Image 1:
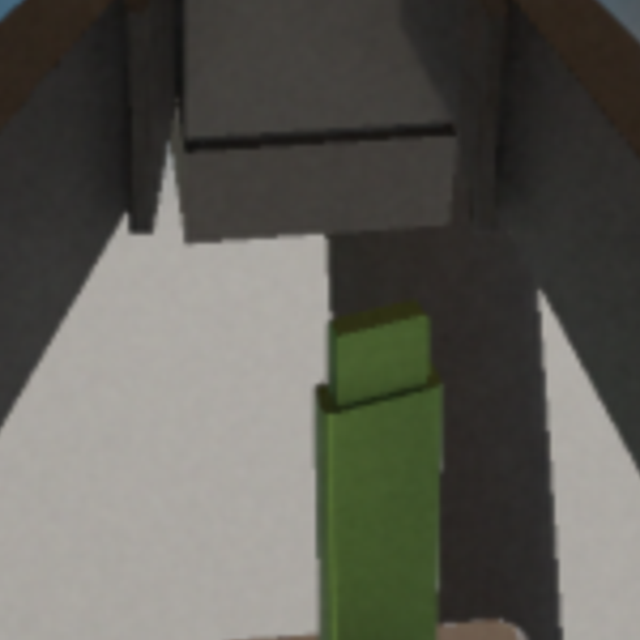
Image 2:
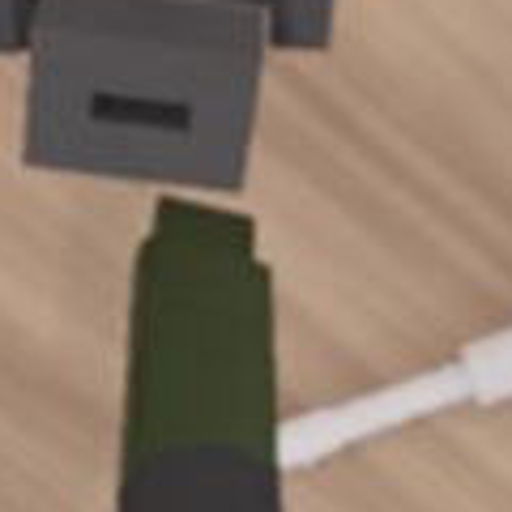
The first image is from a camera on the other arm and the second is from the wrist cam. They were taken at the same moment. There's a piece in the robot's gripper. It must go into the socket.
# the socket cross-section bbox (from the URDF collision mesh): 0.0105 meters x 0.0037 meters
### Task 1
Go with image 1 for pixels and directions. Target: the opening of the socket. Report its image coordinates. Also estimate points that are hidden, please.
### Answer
(305, 180)

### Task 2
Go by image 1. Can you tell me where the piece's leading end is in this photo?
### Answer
(377, 317)

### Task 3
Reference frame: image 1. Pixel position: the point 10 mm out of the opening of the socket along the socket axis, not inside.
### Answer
(302, 264)

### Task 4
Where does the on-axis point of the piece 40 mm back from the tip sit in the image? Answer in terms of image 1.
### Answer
(378, 603)

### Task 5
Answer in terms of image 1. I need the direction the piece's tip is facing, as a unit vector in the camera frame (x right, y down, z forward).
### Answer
[0.03, -0.88, -0.47]

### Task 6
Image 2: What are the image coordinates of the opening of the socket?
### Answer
(140, 113)

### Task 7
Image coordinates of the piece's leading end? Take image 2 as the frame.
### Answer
(203, 215)

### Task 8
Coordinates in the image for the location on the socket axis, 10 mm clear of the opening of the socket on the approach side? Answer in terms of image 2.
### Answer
(131, 165)

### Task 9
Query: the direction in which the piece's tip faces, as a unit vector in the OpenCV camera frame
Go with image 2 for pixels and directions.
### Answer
[0.00, -0.57, 0.82]

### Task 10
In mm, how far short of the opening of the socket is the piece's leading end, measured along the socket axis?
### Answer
17 mm

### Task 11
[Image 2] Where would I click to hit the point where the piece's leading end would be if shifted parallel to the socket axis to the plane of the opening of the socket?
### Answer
(212, 122)

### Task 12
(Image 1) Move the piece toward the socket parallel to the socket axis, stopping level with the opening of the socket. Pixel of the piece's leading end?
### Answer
(385, 175)

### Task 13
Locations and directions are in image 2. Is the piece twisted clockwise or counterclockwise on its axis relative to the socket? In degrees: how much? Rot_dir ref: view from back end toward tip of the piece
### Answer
Clockwise, 9.7°

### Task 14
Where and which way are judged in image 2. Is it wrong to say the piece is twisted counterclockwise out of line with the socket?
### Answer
Yes
